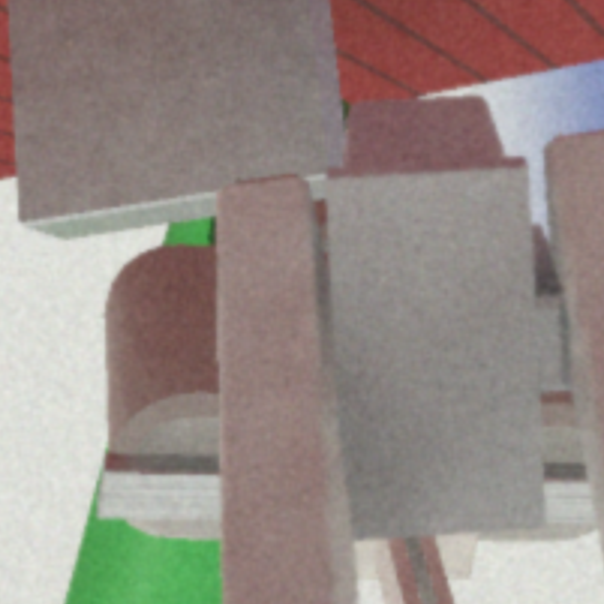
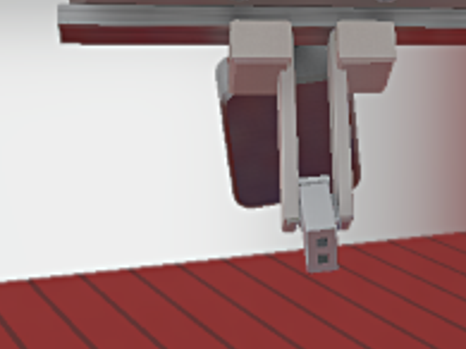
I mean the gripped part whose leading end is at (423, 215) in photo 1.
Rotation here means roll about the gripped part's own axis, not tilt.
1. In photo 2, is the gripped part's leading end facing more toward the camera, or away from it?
Toward

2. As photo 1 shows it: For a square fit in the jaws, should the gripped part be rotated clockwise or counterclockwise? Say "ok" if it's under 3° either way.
Counterclockwise

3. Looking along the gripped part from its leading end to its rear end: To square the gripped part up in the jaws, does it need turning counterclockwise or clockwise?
Clockwise

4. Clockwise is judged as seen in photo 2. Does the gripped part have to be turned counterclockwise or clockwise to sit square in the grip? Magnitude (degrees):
5° clockwise

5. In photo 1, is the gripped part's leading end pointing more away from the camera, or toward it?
Away
